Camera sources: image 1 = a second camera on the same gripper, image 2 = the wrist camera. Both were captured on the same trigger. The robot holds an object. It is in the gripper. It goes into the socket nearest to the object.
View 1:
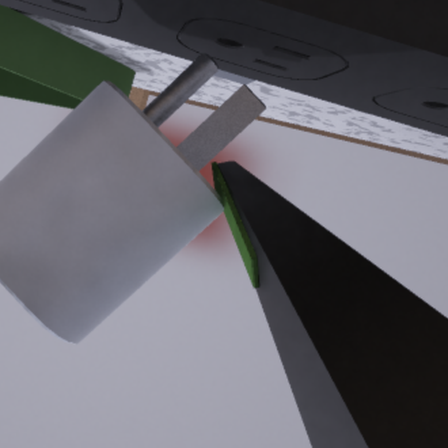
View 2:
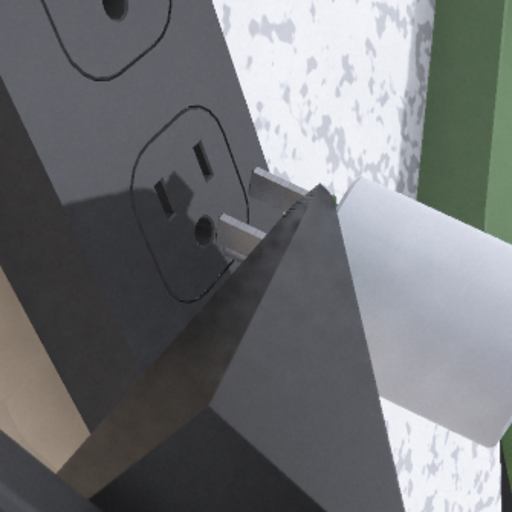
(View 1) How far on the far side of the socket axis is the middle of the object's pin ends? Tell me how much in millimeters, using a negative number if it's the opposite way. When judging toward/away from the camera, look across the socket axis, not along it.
-1

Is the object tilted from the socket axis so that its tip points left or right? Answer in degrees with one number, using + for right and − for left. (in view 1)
30

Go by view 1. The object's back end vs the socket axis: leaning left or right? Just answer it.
Left

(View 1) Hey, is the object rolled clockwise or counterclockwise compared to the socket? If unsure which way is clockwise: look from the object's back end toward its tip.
Counterclockwise
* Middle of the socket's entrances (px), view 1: x=257, y=52
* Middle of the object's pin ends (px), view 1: x=231, y=81
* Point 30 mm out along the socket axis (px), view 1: x=213, y=196
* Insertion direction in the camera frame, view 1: [0.27, -0.96, -0.08]
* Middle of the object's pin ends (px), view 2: x=231, y=221
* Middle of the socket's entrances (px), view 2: x=194, y=204
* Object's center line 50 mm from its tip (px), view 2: x=487, y=342
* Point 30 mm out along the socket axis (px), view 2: x=340, y=209
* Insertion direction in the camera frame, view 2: [-0.88, -0.06, 0.47]
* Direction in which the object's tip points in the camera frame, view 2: [-0.90, -0.42, 0.08]
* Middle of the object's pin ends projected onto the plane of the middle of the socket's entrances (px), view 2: x=199, y=220
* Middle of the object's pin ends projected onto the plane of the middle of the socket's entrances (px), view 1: x=242, y=47

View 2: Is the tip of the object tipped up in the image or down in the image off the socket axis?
Up

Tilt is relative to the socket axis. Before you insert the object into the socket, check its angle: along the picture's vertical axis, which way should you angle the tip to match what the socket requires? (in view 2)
Down
